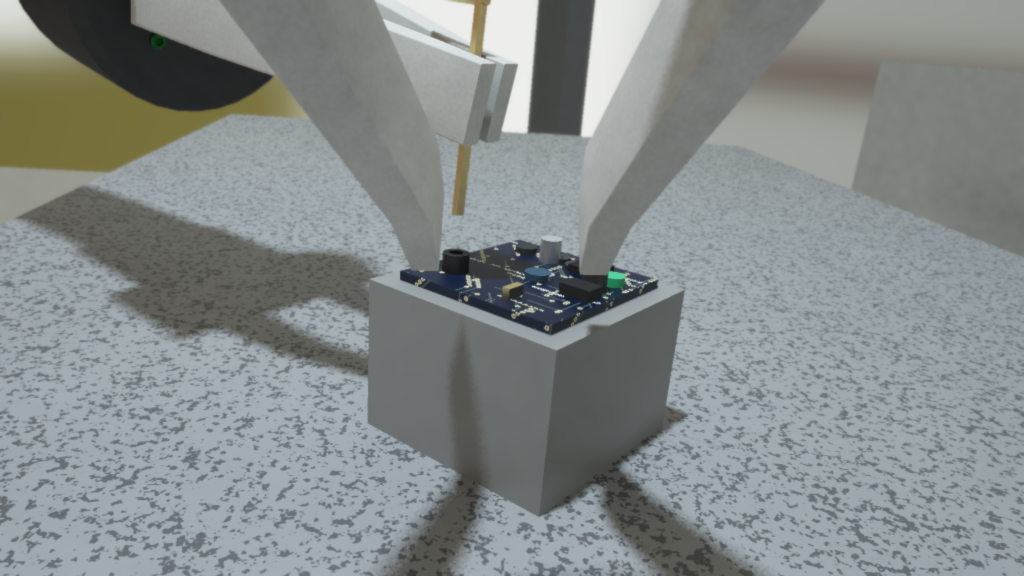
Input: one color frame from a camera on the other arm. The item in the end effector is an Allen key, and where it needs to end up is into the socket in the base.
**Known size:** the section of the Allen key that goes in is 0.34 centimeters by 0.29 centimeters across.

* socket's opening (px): (456, 252)
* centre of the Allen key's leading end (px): (457, 214)
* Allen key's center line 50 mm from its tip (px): (480, 5)
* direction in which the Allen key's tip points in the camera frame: [-0.13, 0.92, 0.36]
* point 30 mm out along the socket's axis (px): (462, 137)
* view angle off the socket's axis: 73°
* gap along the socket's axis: 10.9 mm
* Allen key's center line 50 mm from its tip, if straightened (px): (468, 4)
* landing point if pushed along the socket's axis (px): (455, 255)
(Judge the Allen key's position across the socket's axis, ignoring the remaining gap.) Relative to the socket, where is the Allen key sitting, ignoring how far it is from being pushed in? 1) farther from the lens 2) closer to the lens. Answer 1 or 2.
2
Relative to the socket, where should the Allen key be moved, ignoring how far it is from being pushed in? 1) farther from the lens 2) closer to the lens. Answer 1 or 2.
1
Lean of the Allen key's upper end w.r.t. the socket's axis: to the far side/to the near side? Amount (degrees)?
near side, 2°
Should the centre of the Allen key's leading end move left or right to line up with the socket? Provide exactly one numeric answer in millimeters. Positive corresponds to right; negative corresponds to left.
0.2
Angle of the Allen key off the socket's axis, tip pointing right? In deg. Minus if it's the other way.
-3
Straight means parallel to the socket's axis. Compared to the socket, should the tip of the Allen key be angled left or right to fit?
Right.
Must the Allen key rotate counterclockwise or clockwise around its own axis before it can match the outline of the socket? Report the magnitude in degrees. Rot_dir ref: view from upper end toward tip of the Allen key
Hard to tell from this view: probably between 28° clockwise and 7° counterclockwise. A closer look or another angle would help.
